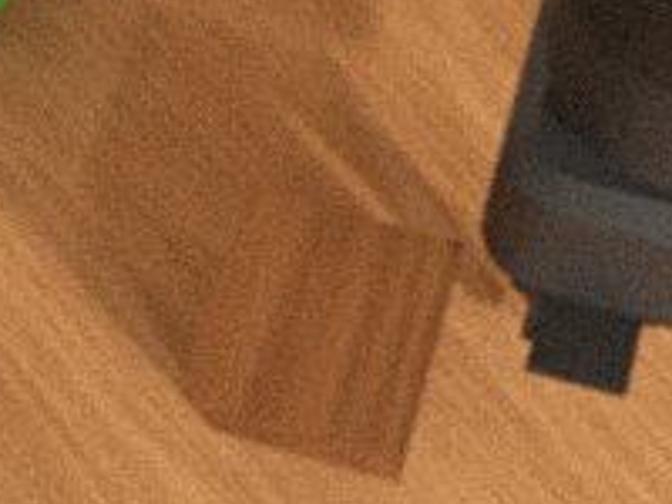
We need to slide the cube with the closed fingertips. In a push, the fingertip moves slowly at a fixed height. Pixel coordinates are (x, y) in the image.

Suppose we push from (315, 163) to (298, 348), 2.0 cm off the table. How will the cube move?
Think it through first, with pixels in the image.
In the image, it goes mostly down.
The center of mass is at (329, 345). Projected to the push's height, it's at (331, 353).
The push's line passes left of the center of mass.
Pushing down, left of the center of mass, turns it counterclockwise.
Answer: It slides, and turns counterclockwise by about 20° (seen from above).
